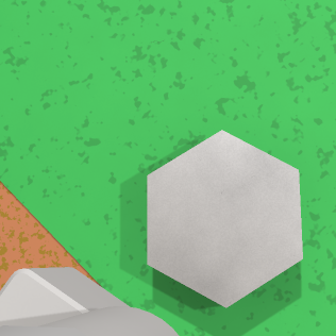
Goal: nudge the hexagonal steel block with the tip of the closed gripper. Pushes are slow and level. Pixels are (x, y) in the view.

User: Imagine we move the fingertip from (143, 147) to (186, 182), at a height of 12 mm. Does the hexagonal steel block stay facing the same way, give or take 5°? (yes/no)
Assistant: yes
